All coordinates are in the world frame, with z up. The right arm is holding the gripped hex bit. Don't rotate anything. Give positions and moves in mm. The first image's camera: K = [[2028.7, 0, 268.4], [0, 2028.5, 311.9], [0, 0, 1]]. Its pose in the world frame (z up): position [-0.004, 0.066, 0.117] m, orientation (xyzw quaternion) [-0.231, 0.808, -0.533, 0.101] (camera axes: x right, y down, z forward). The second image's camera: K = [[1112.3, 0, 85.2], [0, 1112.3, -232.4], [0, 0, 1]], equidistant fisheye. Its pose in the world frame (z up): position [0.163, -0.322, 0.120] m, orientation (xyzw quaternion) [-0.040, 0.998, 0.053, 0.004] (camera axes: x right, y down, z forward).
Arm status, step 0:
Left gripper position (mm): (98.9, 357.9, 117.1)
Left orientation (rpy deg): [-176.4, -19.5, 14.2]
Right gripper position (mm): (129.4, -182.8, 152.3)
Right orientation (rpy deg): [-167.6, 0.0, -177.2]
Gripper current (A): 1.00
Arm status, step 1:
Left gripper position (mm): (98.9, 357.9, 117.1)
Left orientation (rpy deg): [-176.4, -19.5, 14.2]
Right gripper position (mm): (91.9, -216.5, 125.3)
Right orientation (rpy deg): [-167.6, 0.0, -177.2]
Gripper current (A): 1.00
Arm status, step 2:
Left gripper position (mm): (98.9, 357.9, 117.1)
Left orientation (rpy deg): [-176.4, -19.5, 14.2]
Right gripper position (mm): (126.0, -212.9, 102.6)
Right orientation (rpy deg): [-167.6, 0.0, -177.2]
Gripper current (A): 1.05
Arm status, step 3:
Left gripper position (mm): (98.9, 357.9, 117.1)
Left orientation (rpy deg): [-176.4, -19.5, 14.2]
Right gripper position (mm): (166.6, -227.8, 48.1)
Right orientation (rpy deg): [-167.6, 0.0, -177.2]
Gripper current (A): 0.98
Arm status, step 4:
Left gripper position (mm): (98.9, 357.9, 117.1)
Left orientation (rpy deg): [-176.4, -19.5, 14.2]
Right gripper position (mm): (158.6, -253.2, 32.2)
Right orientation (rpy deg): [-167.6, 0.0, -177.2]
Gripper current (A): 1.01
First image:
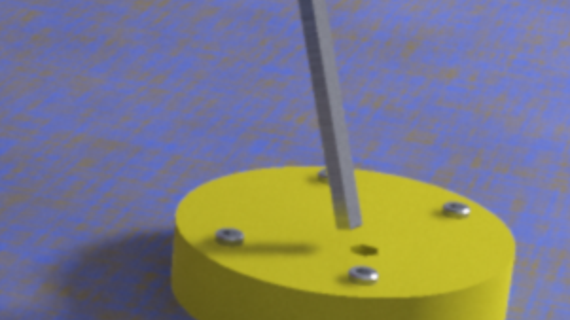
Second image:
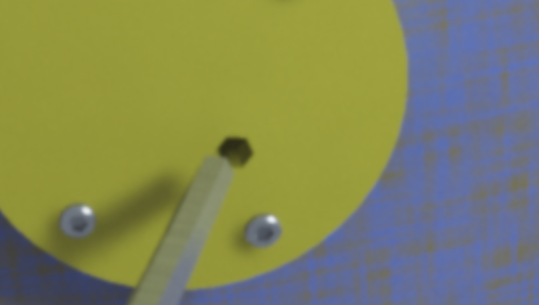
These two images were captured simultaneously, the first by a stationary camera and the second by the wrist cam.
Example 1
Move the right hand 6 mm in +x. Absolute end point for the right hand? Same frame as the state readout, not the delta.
(164.6, -253.2, 32.2)
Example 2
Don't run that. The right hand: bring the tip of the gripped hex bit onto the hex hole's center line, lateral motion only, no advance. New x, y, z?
(155.6, -254.2, 32.2)
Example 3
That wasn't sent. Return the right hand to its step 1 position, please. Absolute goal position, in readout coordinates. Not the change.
(91.9, -216.5, 125.3)
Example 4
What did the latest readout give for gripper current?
1.01 A
